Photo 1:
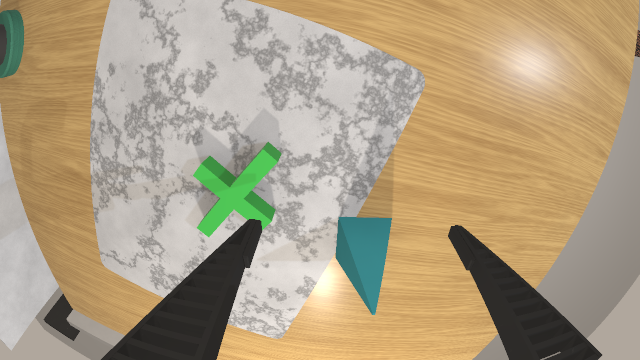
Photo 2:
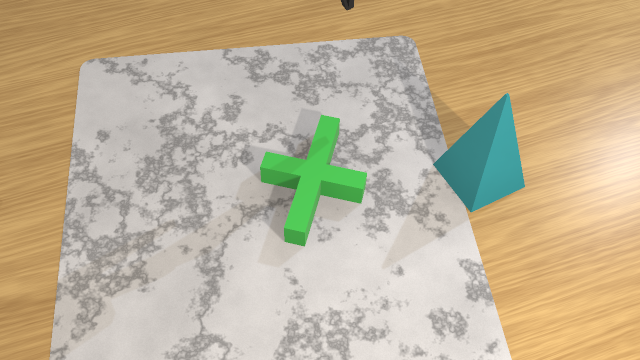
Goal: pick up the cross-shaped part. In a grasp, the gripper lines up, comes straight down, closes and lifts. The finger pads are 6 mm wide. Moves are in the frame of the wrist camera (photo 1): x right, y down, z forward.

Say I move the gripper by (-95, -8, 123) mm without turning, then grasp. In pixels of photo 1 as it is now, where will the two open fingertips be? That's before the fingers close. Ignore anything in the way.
(190, 191) and (273, 196)

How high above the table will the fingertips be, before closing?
3 mm

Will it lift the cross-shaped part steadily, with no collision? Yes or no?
Yes

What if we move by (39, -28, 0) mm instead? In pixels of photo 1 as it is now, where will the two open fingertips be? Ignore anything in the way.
(357, 156) and (516, 166)

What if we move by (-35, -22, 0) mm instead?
(184, 171) and (371, 179)

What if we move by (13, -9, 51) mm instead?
(301, 196) and (431, 200)

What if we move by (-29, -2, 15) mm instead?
(211, 215) and (378, 223)

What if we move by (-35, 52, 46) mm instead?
(226, 292) and (354, 302)

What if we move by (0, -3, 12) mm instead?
(268, 214) and (439, 219)

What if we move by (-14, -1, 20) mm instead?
(242, 215) and (405, 222)

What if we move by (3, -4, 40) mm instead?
(282, 205) and (423, 210)
